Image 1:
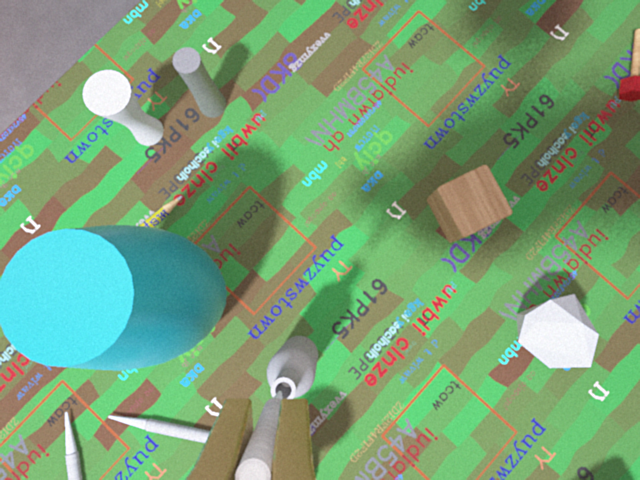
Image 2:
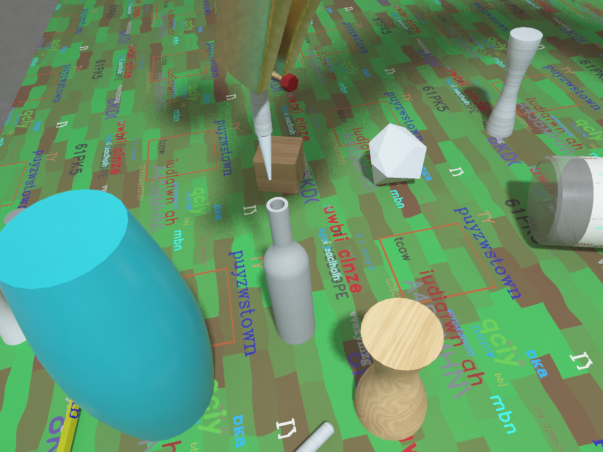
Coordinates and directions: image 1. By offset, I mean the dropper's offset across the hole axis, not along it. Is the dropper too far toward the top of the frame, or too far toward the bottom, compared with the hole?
Too far toward the top
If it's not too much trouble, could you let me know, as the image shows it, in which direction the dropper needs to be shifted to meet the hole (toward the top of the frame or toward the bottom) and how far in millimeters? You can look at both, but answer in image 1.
Toward the bottom of the frame, 2 mm
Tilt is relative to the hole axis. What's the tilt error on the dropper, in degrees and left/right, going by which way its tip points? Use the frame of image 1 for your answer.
2° left
